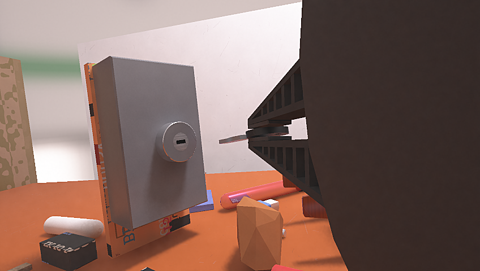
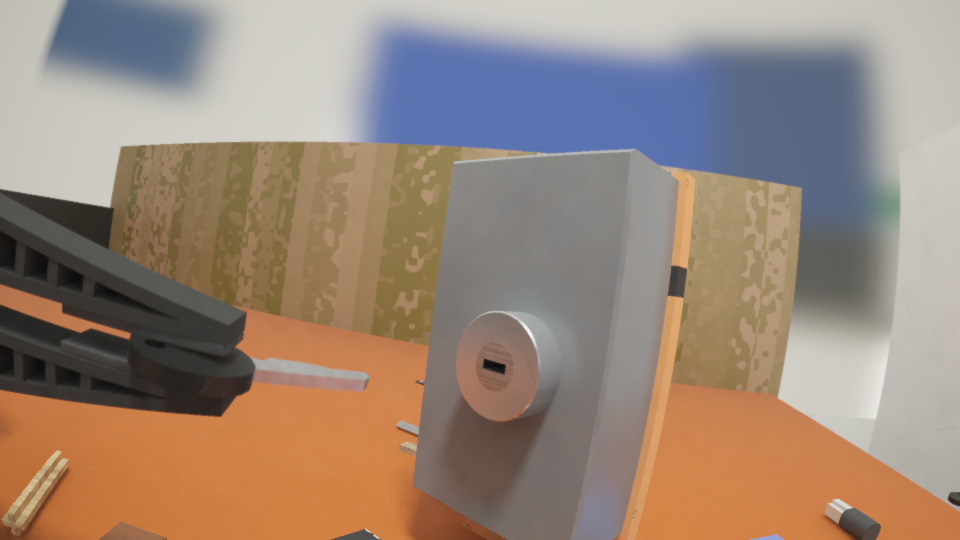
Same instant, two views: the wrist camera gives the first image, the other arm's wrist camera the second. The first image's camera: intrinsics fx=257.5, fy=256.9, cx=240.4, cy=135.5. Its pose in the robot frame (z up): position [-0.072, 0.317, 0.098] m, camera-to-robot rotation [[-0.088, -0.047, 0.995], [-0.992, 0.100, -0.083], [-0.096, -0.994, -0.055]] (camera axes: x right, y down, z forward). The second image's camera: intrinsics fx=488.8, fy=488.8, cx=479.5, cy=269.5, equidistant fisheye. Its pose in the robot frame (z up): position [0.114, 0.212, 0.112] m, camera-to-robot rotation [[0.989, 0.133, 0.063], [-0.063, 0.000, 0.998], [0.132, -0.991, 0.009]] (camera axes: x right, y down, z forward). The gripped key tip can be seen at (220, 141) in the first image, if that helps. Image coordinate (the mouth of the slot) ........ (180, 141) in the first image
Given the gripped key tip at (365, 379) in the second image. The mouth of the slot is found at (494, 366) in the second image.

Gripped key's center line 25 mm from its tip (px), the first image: (248, 136)
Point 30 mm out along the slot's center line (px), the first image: (206, 141)
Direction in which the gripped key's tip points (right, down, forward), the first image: [-0.73, 0.15, 0.67]
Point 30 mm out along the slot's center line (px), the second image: (410, 371)
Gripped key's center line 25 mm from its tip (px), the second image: (260, 368)
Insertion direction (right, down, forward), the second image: [0.68, 0.10, 0.73]
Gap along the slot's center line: 43.3 mm
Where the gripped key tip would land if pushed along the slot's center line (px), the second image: (496, 370)
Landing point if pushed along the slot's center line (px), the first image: (182, 143)

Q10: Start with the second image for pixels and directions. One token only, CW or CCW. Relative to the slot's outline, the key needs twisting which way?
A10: CCW

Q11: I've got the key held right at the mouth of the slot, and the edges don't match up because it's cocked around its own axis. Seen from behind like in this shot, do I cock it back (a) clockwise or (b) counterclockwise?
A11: b

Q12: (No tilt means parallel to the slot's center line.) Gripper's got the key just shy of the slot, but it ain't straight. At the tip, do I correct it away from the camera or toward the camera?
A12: Toward

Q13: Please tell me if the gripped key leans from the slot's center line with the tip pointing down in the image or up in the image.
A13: Down

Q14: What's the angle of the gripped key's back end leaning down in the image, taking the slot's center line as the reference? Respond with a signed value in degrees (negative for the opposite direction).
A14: -6

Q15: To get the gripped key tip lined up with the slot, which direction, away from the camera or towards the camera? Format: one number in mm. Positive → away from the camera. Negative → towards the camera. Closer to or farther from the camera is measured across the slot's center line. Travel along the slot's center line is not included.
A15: 0.5

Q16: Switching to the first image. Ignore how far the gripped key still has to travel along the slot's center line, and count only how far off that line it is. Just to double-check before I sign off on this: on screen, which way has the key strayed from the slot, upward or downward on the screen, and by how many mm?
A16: Downward, 1.0 mm
